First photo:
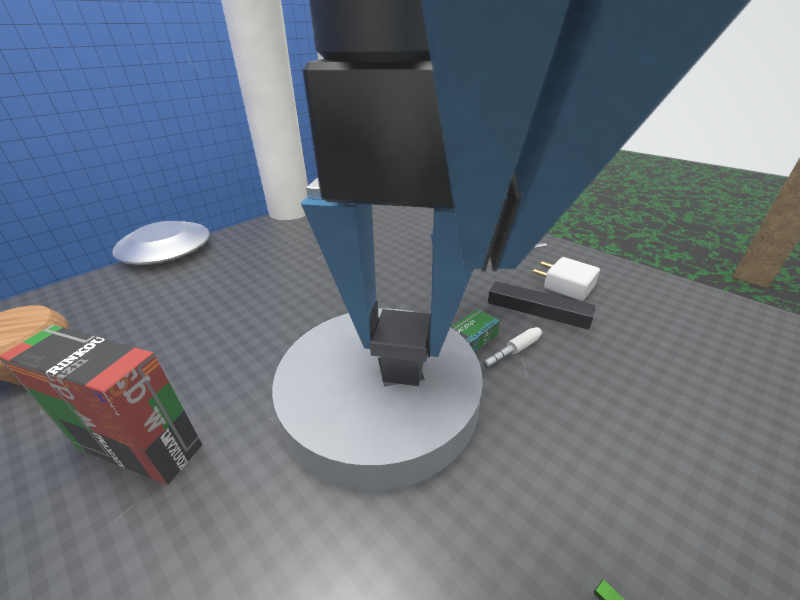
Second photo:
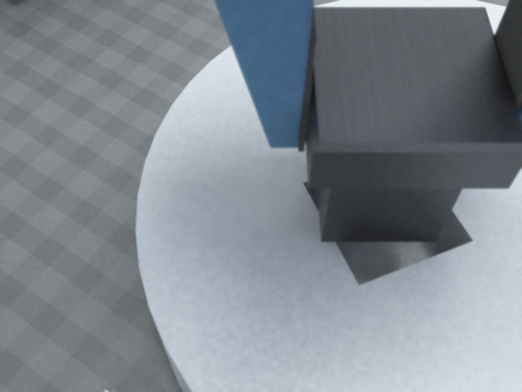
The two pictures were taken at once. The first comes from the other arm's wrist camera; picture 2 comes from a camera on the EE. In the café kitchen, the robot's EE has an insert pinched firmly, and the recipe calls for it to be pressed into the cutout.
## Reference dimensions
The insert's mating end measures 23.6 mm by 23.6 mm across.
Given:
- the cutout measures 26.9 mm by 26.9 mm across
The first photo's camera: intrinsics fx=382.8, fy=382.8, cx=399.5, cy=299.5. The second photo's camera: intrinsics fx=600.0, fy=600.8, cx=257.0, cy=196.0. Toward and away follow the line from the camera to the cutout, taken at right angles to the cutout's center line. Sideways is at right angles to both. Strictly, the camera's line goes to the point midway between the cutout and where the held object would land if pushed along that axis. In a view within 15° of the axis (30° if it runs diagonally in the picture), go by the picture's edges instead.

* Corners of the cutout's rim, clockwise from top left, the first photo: (377, 357), (415, 351), (425, 379), (384, 386)
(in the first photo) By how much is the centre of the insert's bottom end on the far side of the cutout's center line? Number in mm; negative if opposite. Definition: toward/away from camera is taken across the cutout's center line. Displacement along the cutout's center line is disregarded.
-3.7
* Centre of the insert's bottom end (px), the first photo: (403, 370)
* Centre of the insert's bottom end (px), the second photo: (372, 194)
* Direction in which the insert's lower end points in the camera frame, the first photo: [0.02, 0.82, 0.58]
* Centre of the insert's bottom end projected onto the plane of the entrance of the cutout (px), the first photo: (403, 372)
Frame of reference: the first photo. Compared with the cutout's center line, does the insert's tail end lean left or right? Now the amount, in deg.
0°
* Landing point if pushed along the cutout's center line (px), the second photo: (371, 198)
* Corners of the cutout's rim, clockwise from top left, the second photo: (302, 182), (408, 146), (473, 240), (358, 285)
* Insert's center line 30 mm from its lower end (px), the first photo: (403, 335)
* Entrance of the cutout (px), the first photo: (400, 368)
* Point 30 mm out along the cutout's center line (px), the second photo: (416, 119)
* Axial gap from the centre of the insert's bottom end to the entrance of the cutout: 1.7 mm
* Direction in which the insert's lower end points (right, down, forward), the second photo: [0.00, 0.55, 0.83]
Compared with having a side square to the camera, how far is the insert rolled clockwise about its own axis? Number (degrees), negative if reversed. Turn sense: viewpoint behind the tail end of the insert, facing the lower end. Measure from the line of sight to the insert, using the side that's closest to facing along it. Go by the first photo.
11
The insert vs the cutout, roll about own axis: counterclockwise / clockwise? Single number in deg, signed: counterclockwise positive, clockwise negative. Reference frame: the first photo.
-22
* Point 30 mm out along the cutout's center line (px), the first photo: (399, 334)
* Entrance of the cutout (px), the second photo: (385, 211)
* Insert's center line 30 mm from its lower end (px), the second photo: (399, 98)
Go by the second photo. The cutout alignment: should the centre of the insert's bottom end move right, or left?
Right
